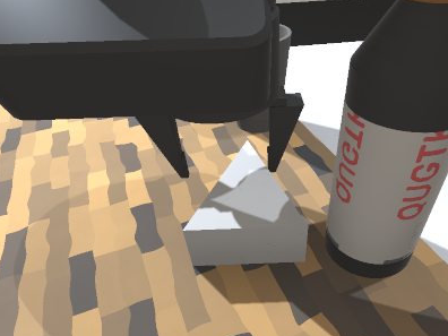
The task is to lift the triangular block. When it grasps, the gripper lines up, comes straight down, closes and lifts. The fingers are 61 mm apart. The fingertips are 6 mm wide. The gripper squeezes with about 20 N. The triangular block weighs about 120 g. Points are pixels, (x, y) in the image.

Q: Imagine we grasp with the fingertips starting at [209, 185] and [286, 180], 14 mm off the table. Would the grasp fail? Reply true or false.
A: false
